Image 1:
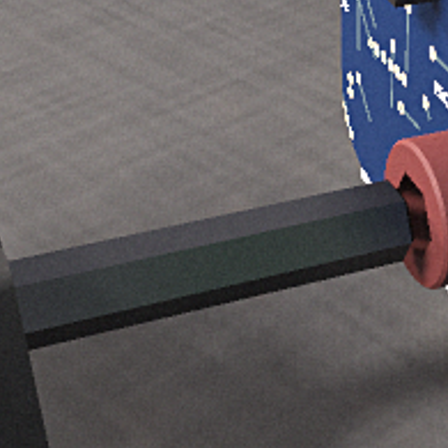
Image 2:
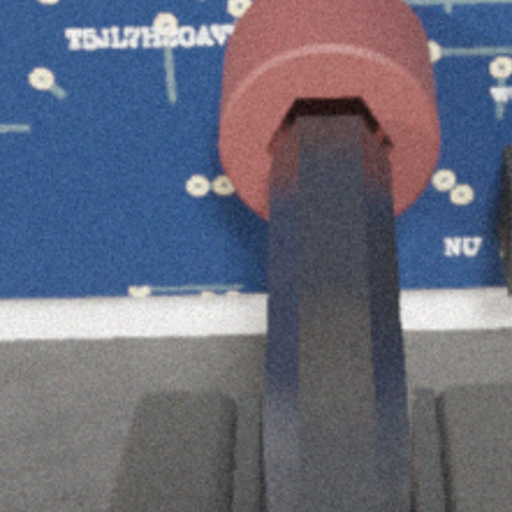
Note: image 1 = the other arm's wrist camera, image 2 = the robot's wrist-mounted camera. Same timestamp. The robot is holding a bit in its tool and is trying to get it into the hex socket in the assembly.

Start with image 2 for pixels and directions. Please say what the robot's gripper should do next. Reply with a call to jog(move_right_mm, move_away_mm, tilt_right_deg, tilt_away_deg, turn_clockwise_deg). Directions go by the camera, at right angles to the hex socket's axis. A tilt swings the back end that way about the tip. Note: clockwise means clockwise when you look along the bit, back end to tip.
jog(0.0, -0.1, 0, 0, 0)
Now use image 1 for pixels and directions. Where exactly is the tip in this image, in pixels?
[399, 219]
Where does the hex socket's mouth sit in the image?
[413, 216]
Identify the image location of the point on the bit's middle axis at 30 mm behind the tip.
[110, 285]
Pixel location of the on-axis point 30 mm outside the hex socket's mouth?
[125, 280]
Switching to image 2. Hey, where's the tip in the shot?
[330, 159]
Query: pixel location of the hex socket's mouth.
[329, 147]
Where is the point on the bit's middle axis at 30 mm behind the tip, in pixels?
[337, 432]
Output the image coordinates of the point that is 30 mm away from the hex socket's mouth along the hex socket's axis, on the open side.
[334, 415]
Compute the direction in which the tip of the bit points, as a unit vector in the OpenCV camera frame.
[-0.01, -0.67, 0.74]
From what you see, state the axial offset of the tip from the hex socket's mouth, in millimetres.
1.5 mm
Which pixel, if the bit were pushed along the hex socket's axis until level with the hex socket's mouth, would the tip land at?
[330, 147]
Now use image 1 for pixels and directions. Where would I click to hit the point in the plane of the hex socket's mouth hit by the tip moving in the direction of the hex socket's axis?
[413, 216]
